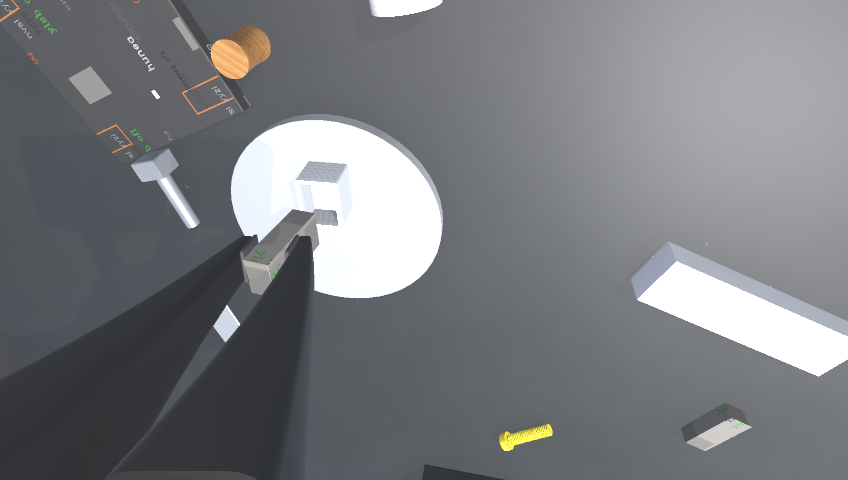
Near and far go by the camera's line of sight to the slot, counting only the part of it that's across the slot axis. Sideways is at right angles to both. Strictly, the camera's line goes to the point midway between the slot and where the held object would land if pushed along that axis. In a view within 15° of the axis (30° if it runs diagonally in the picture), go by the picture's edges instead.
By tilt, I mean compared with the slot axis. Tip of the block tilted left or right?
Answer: Right

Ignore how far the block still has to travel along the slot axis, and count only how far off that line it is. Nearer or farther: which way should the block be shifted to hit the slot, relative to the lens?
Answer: Nearer

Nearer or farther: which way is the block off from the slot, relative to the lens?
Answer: Farther

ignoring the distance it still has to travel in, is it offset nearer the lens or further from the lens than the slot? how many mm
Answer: further from the lens, 1.6 mm
